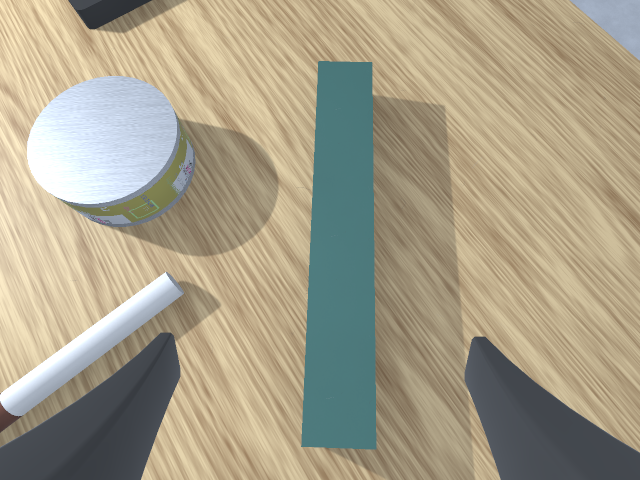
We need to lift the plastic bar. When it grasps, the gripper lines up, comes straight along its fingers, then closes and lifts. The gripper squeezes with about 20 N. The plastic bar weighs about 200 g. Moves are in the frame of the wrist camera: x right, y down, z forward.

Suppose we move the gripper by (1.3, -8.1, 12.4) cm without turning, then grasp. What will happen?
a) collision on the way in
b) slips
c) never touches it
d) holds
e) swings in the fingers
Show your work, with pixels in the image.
Open fingertips: (278, 147) and (408, 148)
Their height above the table: 3.6 cm
Way in: clear.
Between the pads: nothing. They close 0.2 cm to the side of it.
Answer: c
